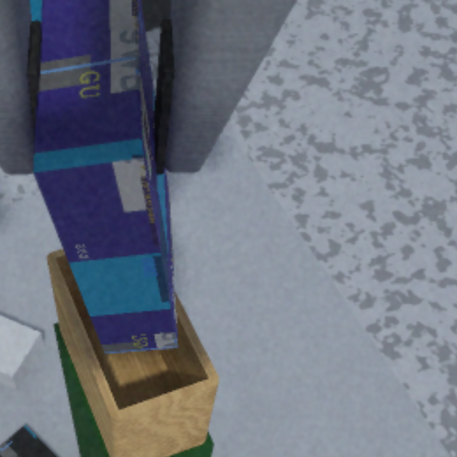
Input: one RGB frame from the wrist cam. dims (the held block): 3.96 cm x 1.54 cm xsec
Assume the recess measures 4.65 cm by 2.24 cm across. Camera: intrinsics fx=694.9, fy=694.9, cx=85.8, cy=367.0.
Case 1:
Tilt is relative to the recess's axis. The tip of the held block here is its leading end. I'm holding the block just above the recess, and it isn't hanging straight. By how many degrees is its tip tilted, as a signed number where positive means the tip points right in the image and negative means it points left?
8°
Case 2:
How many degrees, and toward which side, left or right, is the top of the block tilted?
8 degrees, left
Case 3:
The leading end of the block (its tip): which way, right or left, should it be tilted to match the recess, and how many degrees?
Left, 8°
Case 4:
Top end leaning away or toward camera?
toward
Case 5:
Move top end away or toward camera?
away
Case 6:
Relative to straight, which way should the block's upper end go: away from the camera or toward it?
Its upper end should go away from the camera.
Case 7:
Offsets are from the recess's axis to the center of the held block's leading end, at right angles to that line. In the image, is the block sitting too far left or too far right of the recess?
Right
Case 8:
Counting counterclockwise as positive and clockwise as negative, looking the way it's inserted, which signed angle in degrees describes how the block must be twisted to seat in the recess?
20°
